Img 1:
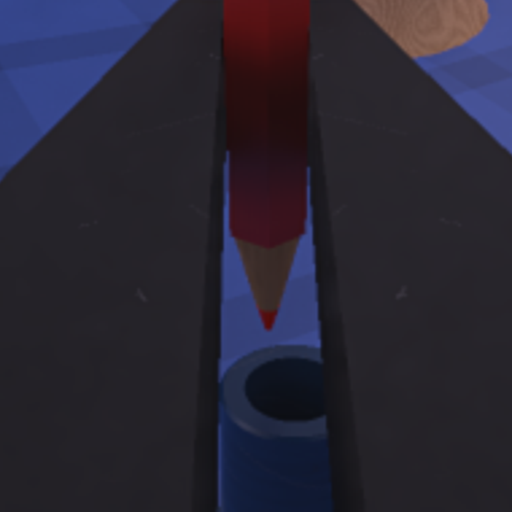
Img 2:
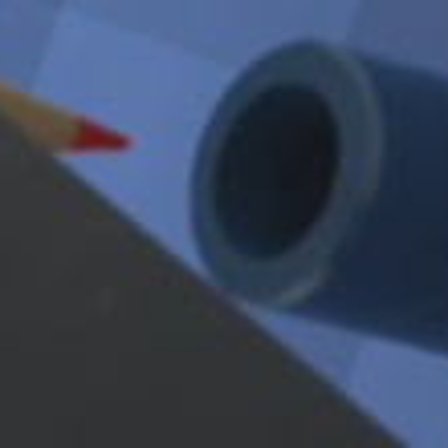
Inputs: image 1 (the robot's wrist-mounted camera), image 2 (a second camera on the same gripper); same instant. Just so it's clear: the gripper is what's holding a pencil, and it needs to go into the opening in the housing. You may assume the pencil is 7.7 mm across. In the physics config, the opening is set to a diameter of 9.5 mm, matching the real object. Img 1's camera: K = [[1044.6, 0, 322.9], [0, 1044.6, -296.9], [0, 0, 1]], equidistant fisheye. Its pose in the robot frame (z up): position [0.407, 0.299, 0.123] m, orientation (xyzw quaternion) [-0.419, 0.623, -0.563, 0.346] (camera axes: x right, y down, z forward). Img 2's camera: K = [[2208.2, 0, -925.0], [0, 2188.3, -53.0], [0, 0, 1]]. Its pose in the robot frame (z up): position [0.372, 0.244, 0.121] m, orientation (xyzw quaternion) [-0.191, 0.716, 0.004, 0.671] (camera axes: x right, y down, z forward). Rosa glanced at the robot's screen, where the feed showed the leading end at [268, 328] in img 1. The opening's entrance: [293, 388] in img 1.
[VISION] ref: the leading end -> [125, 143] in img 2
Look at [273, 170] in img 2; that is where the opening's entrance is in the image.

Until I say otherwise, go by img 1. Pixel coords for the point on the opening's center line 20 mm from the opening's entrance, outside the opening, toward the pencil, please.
[299, 232]
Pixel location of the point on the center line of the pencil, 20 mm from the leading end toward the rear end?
[266, 169]
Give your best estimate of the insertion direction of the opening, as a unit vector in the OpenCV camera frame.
[-0.04, 0.99, 0.13]
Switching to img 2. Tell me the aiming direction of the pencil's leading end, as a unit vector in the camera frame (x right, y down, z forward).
[0.97, 0.19, 0.14]
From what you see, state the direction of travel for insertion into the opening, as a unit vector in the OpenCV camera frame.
[0.96, 0.25, 0.10]
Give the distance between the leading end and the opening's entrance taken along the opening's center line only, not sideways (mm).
6
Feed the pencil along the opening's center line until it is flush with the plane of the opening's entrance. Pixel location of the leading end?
[229, 170]
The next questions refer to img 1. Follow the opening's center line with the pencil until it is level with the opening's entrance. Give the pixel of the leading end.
[267, 371]
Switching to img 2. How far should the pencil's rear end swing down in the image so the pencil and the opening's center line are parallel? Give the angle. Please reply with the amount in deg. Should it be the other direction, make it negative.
-4
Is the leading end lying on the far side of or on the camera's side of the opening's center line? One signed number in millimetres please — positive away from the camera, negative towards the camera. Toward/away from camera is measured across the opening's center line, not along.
+4
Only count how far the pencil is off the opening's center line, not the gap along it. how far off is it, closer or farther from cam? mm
farther, 4 mm
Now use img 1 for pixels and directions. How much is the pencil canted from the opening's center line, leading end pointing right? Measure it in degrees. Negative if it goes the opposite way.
+1
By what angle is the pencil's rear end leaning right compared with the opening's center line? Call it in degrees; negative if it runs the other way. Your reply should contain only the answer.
-1
